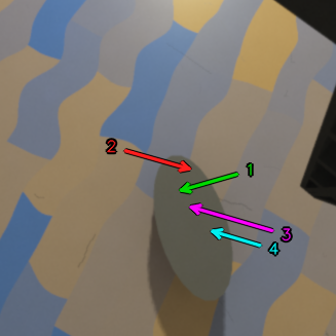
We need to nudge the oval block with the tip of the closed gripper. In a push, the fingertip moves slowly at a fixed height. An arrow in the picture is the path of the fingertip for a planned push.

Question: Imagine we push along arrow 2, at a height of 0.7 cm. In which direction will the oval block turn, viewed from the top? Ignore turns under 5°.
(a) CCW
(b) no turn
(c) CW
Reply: c

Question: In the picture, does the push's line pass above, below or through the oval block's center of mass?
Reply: Above it

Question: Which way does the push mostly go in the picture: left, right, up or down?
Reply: right
